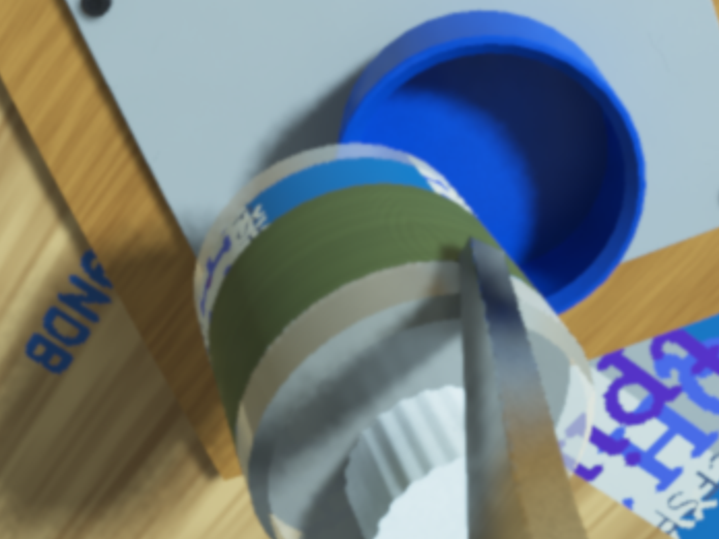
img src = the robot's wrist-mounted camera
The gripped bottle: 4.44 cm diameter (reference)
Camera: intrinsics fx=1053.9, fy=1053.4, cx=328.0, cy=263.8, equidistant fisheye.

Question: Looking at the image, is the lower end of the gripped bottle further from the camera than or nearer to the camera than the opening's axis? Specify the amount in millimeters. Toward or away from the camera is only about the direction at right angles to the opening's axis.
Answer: Further, 6.2 mm
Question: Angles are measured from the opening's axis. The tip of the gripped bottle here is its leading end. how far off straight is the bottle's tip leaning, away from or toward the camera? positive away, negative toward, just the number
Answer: -6°
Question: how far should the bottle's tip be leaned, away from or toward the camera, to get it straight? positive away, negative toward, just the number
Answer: +6°
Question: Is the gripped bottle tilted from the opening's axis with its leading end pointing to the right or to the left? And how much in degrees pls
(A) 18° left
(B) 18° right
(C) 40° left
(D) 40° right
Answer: A
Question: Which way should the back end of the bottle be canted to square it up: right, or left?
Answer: It should be canted left.
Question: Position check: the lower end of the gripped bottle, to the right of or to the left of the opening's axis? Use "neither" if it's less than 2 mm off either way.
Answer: Left
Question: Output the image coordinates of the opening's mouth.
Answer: [490, 192]
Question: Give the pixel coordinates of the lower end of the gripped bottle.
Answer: [334, 271]
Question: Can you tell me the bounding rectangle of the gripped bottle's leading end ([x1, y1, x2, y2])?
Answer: [205, 152, 457, 378]
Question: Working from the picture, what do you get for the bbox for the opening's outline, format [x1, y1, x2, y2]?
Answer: [351, 55, 627, 316]
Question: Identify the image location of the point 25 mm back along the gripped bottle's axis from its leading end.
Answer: [381, 361]
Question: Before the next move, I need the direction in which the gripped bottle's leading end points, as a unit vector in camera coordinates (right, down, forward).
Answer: [-0.25, -0.48, 0.84]
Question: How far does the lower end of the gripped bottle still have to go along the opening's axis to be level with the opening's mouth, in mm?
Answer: 16.7 mm
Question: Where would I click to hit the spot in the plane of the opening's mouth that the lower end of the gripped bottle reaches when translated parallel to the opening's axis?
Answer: [340, 230]
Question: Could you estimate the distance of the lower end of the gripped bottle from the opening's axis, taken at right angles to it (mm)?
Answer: 26.0 mm
